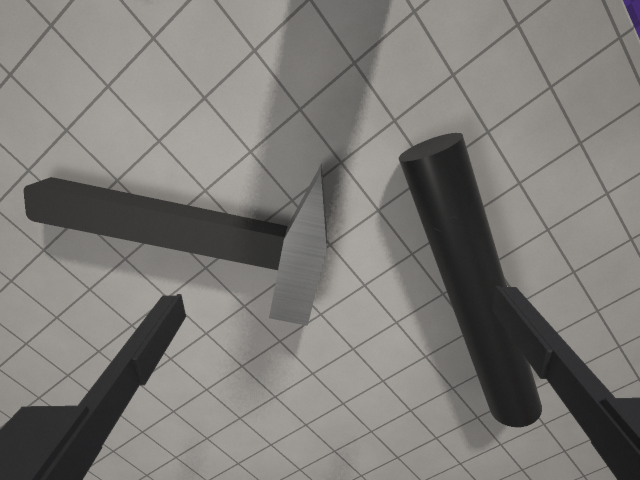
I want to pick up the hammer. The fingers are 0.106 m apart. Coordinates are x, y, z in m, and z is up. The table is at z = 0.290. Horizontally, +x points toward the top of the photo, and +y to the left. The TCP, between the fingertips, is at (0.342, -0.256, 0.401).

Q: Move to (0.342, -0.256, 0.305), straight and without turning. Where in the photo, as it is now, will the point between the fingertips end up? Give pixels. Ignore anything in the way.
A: (333, 211)

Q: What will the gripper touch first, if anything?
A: The rod

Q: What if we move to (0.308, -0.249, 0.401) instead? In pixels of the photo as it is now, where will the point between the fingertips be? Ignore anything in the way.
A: (316, 378)

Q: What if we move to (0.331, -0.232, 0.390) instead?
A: (273, 308)
